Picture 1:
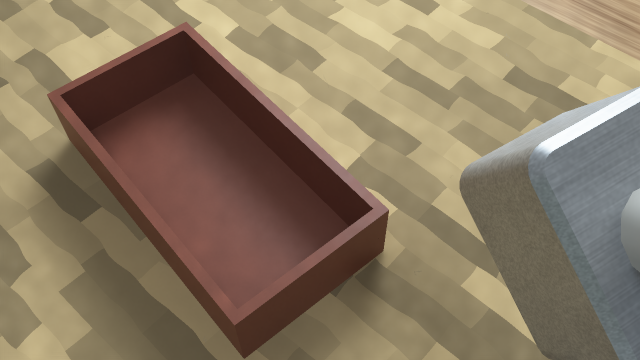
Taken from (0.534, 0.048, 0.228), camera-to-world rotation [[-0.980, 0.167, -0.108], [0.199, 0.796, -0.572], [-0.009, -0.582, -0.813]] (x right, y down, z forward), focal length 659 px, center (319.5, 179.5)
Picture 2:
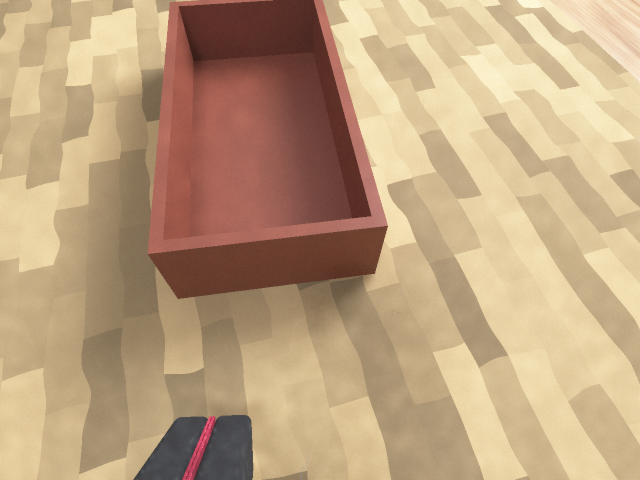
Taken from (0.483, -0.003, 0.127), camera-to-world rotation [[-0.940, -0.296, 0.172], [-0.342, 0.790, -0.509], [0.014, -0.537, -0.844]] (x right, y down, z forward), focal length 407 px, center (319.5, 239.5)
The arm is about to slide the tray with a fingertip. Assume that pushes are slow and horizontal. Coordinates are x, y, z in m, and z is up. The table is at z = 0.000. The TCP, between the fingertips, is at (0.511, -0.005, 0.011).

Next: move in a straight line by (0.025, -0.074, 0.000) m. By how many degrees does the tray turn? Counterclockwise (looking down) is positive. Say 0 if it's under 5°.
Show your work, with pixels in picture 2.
The push goes from (213, 446) to (248, 203).
In picture 2, it goes mostly up.
The center of mass is at (261, 130).
The push's line passes through the center of mass.
Pushing up, through the center of mass, slides it with almost no turn.
Answer: 0

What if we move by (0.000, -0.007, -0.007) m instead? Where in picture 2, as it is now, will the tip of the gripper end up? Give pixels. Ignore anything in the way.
(230, 423)
